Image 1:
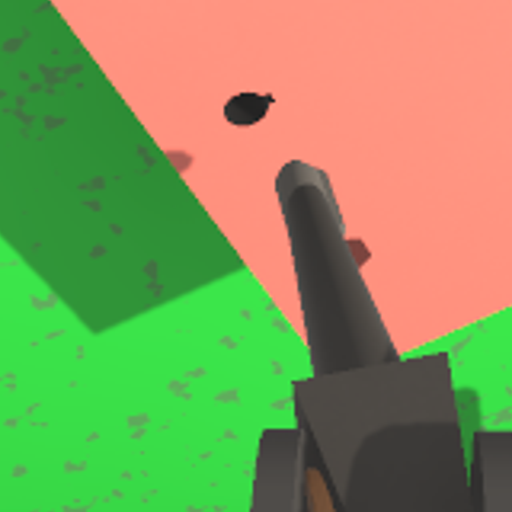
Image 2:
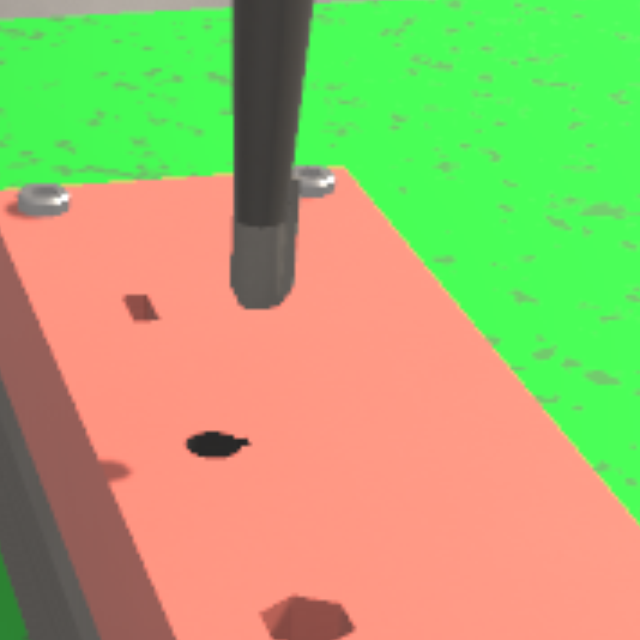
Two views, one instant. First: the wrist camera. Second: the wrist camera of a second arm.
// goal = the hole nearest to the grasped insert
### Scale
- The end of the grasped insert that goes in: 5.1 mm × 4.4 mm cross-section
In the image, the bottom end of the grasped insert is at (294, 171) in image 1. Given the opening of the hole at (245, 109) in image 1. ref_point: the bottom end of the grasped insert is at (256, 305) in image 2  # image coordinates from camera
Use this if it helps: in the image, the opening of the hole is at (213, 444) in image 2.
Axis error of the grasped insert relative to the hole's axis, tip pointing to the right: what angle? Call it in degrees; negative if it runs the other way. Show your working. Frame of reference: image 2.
Tip at (256, 305)
20 mm back along its center line: (270, 34)
If it were straight, that would be at (268, 44)
The difference has a component of 2.1 px to the right
At about 13.56 px/mm, that's 2.1 / 13.56 = 0.2 mm
Its rear end leans asin(0.2 / 20) = 1° that way, so its tip points to the left
So: -1

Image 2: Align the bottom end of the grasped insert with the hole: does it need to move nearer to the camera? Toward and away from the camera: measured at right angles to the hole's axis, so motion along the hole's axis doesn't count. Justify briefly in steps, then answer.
Image 2: tip at (256, 305), hole at (213, 444)
Image 1: tip at (294, 171), hole at (245, 109)
Let g be the gap along the axis, d the offset away from image 2's camera, and s the offset to the right in image 2
s ≈ 3.0 mm
In image 2 it looks 11.0 mm out along the axis: 0.89 g + 0.46 d = 11.0
In image 1 it looks 7.0 mm out along the axis: 0.68 g - 0.74 d + 0.02 s = 7.0
Solving: g = 11.7 mm, d = 1.3 mm
So: yes

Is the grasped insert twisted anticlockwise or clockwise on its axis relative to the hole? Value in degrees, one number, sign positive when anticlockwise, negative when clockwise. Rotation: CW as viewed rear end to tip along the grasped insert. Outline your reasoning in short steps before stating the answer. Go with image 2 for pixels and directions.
Across its tip, its midline runs from (236, 303) to (275, 306)
Matched to the hole, that would run from (236, 305) to (275, 304)
So it's rolled about 21° clockwise
So: -21

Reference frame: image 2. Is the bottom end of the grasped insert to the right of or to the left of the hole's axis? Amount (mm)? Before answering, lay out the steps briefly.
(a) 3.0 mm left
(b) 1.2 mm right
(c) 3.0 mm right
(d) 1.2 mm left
Tip at (256, 305), hole at (213, 444)
Gap along the axis ≈ 11.7 mm
Pushed straight in, it lands at (249, 438)
Its miss has a component of 35.9 px to the right
Scale that way ≈ 11.99 px/mm
Offset = 35.9 / 11.99 = 3.0 mm
So: c

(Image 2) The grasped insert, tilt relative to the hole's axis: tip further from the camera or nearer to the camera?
nearer

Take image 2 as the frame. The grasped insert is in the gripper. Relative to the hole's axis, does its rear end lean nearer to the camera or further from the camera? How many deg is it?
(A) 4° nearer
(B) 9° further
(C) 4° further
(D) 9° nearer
B
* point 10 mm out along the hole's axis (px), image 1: (262, 176)
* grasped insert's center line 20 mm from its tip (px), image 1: (336, 310)
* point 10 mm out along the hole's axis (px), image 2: (217, 331)
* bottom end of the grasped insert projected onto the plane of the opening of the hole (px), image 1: (272, 93)
